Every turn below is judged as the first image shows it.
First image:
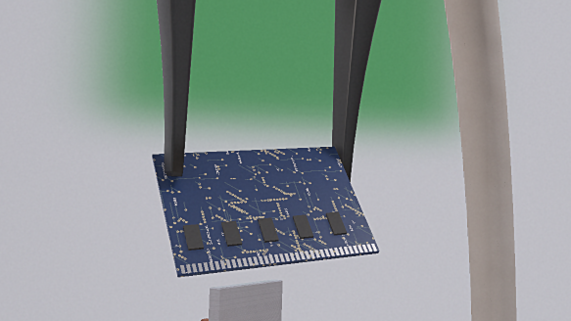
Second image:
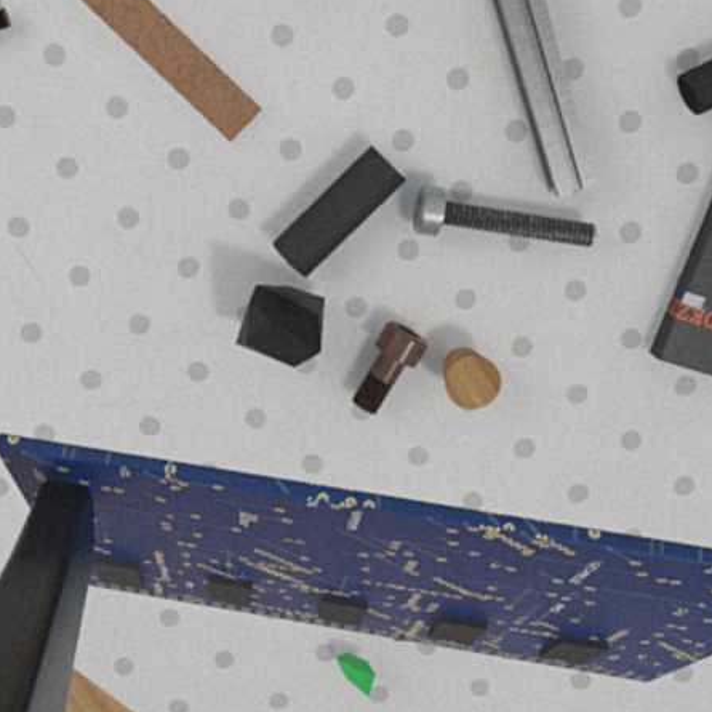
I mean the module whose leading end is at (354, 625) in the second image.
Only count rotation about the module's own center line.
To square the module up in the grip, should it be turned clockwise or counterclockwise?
Clockwise
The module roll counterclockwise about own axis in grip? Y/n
Yes
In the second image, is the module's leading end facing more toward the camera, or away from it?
Away
